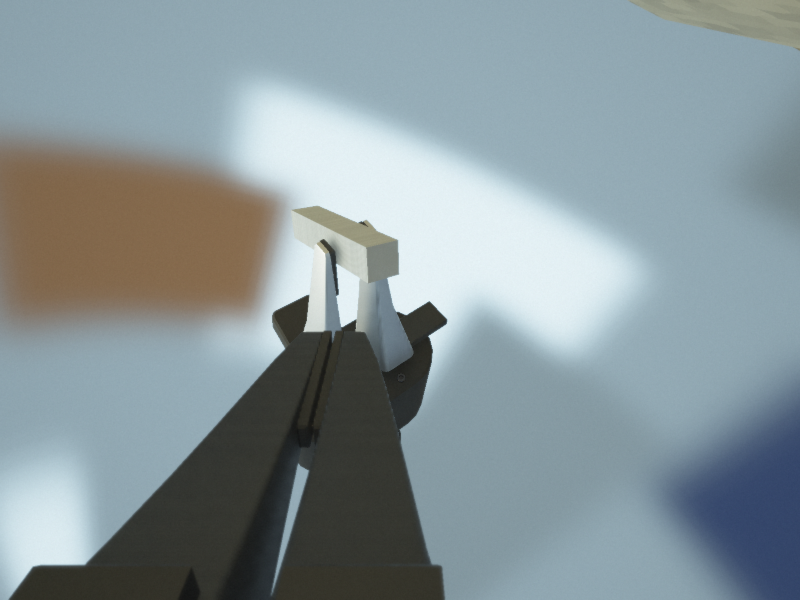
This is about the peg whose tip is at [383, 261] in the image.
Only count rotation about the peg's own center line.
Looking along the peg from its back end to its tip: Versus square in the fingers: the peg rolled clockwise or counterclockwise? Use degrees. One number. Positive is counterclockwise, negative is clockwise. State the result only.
13.4
